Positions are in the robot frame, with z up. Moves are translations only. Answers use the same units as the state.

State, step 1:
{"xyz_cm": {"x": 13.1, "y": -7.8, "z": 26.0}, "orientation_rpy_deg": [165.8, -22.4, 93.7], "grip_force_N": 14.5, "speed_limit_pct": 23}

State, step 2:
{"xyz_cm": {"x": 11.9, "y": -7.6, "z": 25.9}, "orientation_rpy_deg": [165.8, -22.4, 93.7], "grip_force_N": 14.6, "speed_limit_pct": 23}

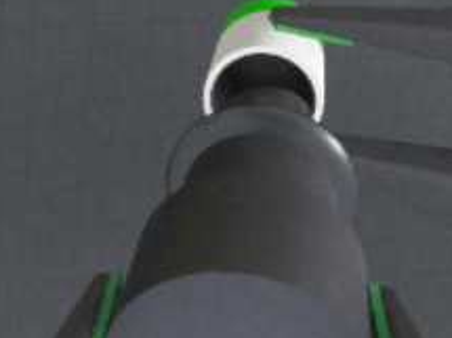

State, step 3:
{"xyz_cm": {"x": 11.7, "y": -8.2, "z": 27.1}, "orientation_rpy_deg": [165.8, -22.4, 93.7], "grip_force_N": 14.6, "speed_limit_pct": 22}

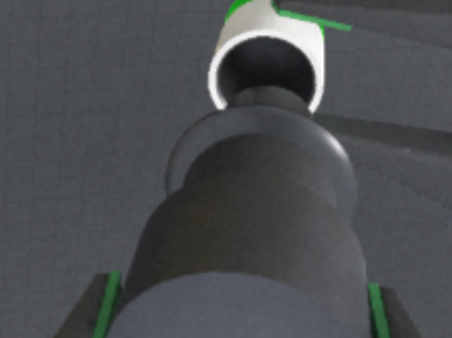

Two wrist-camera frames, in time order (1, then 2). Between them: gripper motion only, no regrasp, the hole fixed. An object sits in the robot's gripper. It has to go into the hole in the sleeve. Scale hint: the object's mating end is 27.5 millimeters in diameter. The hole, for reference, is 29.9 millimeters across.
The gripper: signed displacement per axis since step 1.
{"x": -1.4, "y": -0.4, "z": 1.1}
